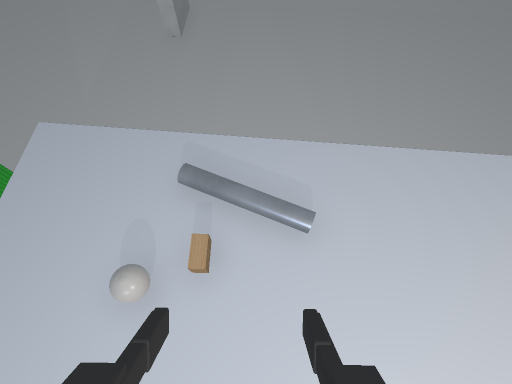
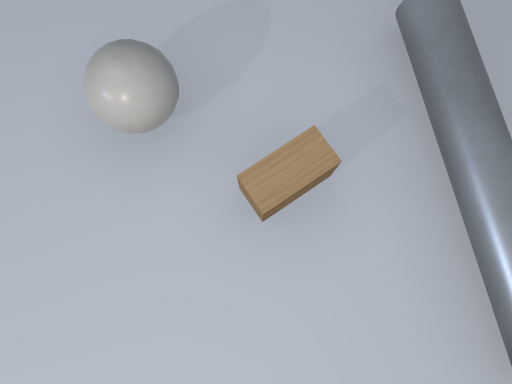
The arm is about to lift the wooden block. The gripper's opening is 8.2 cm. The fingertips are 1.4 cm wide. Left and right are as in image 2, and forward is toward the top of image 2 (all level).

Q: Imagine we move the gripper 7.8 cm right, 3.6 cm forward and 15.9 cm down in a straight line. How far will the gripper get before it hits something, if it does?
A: All the way
